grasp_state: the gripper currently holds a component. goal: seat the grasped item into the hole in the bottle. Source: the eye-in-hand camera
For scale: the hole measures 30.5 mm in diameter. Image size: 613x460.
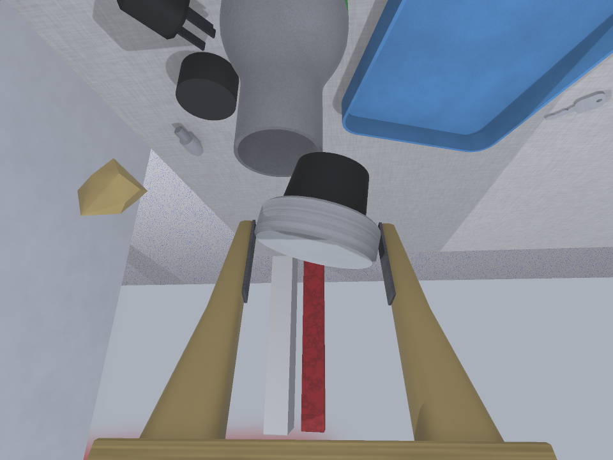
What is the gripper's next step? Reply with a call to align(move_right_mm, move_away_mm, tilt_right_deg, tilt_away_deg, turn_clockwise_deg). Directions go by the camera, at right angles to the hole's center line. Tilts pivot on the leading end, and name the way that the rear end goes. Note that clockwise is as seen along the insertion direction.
align(-20.2, 2.1, 13, -5, 0)
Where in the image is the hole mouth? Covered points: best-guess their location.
[278, 154]
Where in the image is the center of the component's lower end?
[332, 171]
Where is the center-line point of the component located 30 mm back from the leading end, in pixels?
[313, 250]
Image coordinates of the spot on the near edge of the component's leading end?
[335, 153]
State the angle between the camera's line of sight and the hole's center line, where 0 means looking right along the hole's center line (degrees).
57 degrees
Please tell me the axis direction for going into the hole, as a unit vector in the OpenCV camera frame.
[0.01, -0.93, 0.37]
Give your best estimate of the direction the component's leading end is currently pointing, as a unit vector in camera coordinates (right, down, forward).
[0.24, -0.93, 0.29]
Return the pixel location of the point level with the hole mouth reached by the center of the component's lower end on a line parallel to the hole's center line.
[332, 152]
